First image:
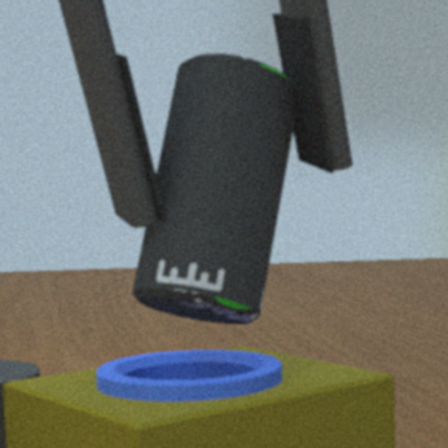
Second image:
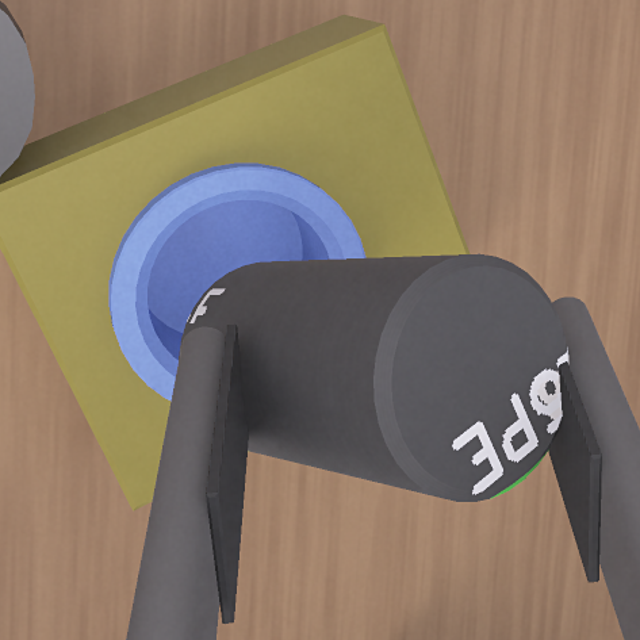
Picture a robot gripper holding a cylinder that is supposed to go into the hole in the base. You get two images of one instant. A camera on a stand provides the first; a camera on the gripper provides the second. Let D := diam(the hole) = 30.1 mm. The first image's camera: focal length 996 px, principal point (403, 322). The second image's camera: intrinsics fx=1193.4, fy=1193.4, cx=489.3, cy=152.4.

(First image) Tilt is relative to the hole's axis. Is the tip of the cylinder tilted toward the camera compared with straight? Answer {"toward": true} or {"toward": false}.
{"toward": true}

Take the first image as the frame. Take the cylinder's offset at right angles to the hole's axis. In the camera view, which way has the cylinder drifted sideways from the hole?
To the right

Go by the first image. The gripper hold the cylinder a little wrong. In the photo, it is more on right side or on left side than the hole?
Right side

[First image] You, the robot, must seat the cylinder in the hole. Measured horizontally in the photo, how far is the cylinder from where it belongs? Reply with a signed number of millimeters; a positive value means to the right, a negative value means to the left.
+1.4 mm

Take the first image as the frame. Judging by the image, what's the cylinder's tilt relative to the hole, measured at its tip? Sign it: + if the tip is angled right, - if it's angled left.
-12°

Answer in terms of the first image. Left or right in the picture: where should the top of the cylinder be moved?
Left

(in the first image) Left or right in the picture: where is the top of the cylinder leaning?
Right

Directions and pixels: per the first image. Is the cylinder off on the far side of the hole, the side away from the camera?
No
